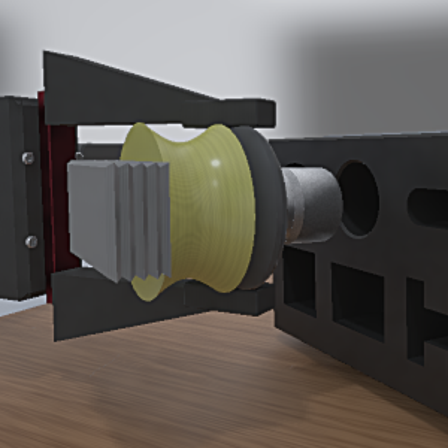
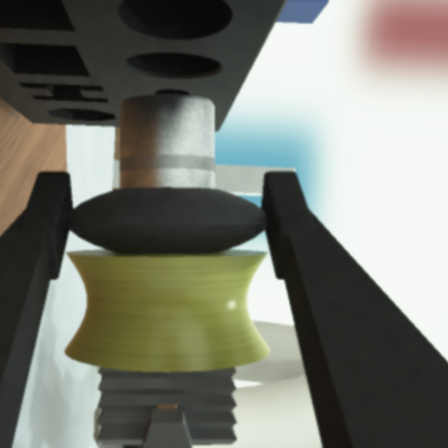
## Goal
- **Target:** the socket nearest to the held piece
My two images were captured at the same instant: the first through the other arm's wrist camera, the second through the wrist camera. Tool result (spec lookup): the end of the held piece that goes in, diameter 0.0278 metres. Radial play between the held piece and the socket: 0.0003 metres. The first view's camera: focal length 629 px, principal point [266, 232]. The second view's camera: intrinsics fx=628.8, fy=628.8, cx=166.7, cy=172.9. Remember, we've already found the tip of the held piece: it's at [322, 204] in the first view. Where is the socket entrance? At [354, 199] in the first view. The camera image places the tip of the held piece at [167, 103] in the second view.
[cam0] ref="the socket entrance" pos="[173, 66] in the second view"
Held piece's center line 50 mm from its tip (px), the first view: [199, 209]
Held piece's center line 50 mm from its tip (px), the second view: [167, 275]
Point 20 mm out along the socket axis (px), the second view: [170, 132]
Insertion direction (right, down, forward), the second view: [0.05, -0.99, 0.09]
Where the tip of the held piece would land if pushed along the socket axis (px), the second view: [169, 63]
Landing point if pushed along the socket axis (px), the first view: [349, 202]

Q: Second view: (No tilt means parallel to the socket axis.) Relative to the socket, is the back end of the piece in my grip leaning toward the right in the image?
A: Yes

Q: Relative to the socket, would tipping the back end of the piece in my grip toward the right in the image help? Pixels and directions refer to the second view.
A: No

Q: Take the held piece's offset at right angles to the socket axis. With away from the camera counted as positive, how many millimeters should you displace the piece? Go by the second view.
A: 3.8 mm

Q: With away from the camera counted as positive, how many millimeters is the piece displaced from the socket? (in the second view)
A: -3.8 mm

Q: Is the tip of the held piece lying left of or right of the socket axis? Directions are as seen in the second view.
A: Left

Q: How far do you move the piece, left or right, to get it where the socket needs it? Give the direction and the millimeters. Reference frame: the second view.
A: 1.3 mm right

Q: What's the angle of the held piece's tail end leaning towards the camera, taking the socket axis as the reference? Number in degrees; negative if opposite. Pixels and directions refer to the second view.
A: -0.6

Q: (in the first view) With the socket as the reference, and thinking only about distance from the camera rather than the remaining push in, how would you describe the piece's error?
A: Further from the camera than the target

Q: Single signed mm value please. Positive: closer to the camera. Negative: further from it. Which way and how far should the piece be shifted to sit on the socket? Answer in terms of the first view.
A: 4.0
